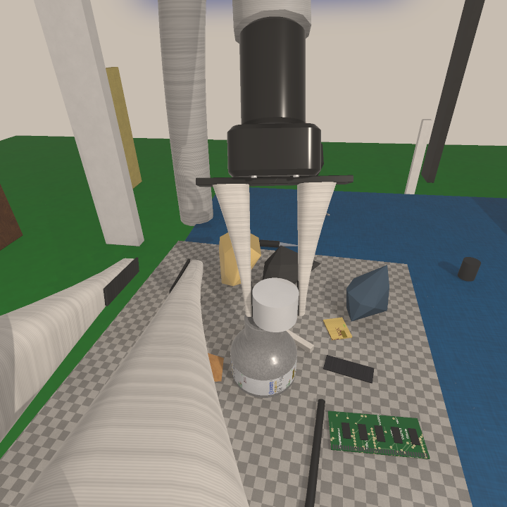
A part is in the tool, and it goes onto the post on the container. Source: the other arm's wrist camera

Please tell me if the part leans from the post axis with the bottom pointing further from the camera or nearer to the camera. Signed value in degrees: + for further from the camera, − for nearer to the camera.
0.4
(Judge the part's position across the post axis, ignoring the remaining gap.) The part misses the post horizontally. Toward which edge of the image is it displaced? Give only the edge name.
right
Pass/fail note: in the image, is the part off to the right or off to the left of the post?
Off to the right
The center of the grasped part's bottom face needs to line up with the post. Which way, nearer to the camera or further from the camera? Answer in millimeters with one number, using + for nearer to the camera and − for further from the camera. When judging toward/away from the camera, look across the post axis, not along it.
0.5
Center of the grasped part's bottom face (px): (274, 316)
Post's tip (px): (263, 316)
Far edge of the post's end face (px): (263, 304)
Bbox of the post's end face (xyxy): [245, 304, 281, 330]
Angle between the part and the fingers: 25.9°
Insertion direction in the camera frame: [0.02, 0.84, 0.54]
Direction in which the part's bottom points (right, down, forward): [0.01, 0.84, 0.54]
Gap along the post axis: 0.3 mm
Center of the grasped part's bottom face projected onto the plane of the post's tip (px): (274, 316)
